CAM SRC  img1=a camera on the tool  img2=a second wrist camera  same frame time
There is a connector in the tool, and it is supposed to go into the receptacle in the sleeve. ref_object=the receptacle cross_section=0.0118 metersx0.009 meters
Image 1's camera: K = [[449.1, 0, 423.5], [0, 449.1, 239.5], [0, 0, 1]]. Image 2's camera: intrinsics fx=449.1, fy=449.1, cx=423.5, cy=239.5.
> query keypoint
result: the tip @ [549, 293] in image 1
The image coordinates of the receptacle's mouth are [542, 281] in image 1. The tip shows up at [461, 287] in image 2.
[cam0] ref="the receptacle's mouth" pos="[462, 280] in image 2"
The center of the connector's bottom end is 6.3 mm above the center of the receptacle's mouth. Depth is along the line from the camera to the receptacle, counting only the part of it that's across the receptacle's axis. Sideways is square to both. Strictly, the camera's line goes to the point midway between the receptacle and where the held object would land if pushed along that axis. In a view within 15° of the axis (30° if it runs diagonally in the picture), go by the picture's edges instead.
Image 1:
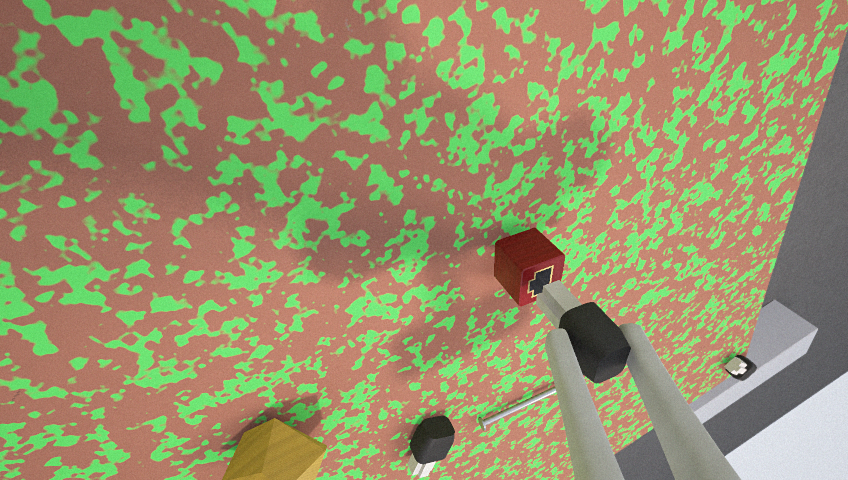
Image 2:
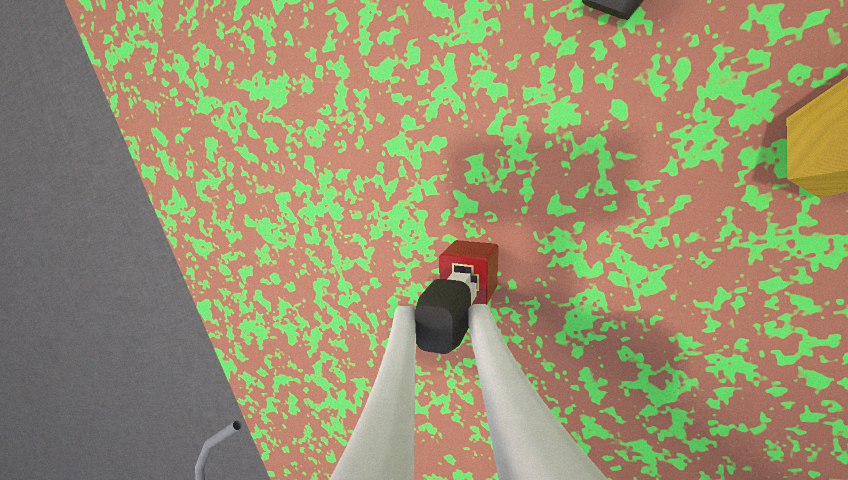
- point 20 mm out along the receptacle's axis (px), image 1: [577, 318]
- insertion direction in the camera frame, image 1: [-0.40, -0.55, 0.73]
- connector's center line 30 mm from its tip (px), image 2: [437, 324]
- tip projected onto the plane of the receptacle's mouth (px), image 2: [466, 281]
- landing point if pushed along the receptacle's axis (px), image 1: [538, 282]
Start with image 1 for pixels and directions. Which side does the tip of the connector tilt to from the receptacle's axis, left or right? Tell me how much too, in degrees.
right, 2°
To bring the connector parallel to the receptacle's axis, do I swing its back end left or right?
right
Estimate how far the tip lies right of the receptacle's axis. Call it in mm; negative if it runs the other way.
-1.3
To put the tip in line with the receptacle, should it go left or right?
right
